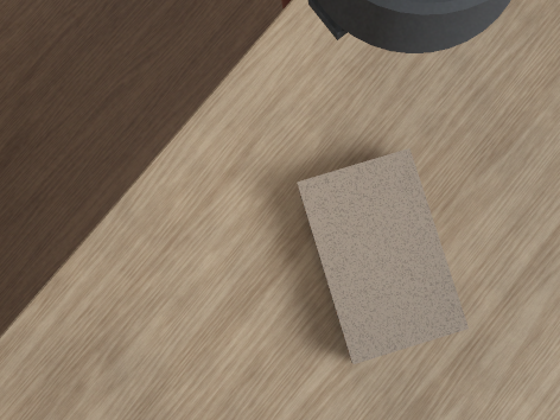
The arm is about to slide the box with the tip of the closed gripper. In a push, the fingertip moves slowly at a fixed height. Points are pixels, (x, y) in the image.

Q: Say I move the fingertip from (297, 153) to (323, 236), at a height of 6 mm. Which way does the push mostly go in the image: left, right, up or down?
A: down

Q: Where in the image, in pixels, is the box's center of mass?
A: (379, 256)

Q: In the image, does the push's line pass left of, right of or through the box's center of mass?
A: Left of it

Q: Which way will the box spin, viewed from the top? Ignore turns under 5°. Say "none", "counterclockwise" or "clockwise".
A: counterclockwise
